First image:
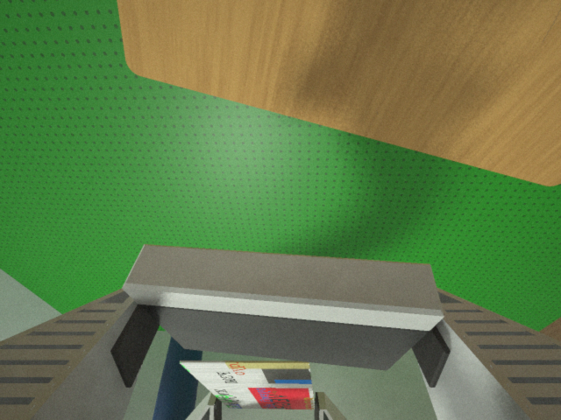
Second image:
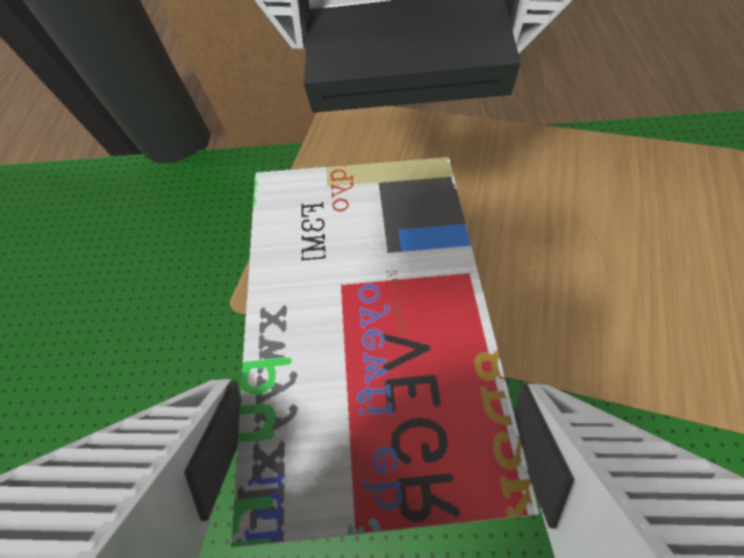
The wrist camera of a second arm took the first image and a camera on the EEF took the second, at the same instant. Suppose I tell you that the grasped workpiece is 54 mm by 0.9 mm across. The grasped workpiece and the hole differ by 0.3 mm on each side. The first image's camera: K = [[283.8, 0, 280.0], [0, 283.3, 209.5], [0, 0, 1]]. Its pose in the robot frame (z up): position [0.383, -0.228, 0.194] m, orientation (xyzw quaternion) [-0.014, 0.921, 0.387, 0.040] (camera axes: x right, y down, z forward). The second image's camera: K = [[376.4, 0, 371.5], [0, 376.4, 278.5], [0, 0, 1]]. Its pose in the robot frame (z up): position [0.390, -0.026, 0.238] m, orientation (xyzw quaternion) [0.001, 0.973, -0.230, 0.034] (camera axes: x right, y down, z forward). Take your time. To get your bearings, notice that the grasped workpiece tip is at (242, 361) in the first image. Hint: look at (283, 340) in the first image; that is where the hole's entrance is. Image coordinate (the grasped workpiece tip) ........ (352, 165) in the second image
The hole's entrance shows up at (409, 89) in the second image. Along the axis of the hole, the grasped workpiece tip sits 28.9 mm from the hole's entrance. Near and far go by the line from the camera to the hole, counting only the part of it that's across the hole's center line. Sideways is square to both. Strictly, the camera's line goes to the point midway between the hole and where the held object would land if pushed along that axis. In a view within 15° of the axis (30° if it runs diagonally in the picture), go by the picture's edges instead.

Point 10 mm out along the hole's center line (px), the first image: (284, 349)
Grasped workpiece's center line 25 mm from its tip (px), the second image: (359, 240)
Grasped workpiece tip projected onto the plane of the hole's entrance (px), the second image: (352, 91)
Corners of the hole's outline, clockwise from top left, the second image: (325, 95), (497, 79), (496, 83), (326, 99)
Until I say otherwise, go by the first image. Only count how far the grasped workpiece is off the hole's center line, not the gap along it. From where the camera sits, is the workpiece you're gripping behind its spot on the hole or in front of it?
Behind
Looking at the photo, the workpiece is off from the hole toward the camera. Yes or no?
No
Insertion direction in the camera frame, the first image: [-0.04, -0.66, -0.75]
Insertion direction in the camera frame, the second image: [-0.02, -0.92, 0.39]
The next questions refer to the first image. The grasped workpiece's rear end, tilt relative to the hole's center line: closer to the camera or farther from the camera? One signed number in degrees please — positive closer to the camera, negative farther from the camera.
5.6
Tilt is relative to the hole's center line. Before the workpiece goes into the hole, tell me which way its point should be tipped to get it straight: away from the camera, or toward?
Toward
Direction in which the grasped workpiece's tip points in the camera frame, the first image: [-0.11, -0.71, -0.70]
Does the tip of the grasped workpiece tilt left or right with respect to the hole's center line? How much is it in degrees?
2.1° left
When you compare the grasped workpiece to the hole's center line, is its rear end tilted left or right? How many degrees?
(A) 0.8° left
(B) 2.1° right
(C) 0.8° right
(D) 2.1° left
B
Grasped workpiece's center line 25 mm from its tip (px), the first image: (253, 379)
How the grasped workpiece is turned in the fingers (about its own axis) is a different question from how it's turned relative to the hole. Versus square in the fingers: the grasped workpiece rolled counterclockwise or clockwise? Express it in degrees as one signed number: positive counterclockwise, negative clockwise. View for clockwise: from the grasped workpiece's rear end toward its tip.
0.3
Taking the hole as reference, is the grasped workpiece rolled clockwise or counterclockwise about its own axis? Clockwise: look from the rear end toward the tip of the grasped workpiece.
Clockwise
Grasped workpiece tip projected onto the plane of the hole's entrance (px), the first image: (230, 339)
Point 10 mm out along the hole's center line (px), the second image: (411, 113)
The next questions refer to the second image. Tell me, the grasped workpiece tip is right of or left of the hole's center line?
Left
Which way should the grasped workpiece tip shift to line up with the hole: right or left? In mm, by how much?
18 mm right
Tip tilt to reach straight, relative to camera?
4.1° toward the camera.
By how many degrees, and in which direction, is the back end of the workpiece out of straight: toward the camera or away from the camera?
4.1°, toward the camera
